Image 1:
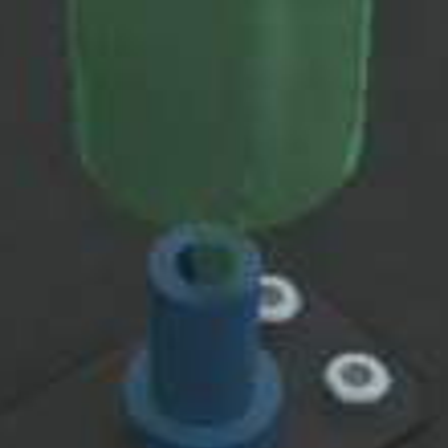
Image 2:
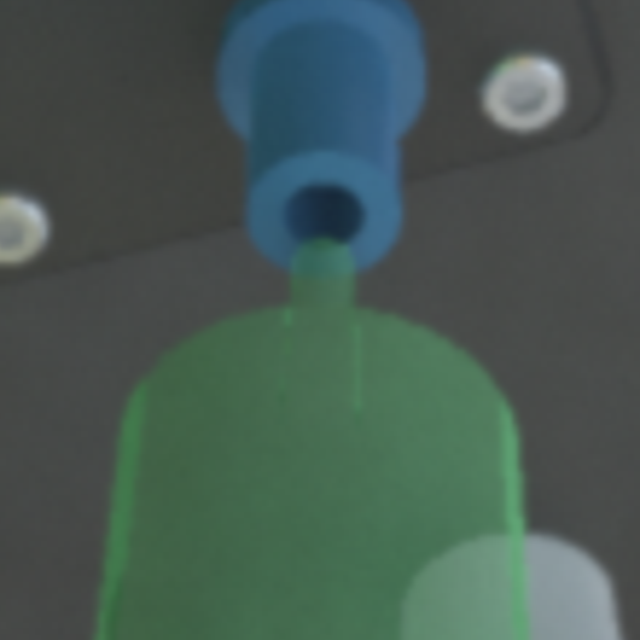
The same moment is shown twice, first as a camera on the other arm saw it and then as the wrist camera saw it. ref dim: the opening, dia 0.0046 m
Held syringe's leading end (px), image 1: (217, 278)
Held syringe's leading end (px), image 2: (323, 262)
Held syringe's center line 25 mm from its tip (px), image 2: (314, 584)
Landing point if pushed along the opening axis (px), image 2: (323, 252)
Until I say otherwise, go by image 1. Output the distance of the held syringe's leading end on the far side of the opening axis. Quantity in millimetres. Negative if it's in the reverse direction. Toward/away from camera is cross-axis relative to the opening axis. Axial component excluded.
-2
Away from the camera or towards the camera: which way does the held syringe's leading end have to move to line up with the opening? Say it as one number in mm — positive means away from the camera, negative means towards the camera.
2
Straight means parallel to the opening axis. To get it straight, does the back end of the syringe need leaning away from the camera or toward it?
Away from the camera
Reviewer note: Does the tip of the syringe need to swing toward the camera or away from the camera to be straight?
The tip needs to swing 2° toward the camera.
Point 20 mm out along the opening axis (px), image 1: (208, 66)
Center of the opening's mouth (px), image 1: (205, 263)
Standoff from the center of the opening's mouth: 1 mm
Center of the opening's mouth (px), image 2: (323, 216)
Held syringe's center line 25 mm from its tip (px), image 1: (219, 34)
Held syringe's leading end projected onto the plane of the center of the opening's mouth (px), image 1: (217, 286)
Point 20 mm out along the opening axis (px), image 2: (328, 452)
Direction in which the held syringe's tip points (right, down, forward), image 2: [0.03, -0.59, 0.80]
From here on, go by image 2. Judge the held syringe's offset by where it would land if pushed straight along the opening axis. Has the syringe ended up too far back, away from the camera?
Yes
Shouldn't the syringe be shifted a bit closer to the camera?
Yes
